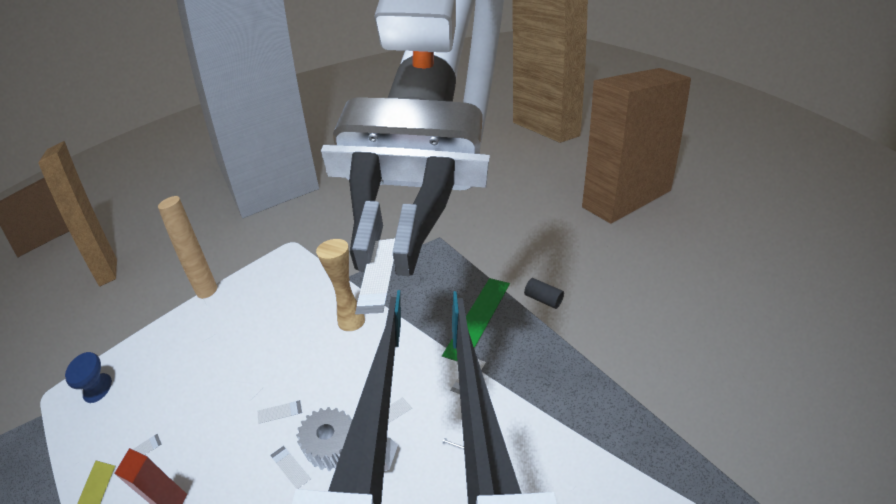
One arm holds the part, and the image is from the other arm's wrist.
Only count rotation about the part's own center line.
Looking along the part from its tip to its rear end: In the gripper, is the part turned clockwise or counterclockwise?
counterclockwise
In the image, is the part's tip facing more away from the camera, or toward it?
toward
